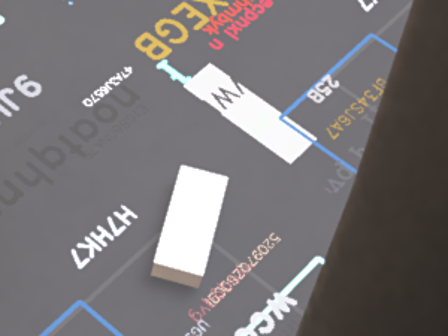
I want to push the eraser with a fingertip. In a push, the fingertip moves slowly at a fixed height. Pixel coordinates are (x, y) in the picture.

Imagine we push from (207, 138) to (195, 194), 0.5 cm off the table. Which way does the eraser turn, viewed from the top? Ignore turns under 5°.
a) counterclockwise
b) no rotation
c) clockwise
b

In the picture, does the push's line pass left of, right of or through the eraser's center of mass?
Through it

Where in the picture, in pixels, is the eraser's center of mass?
(189, 225)

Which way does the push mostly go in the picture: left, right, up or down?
down
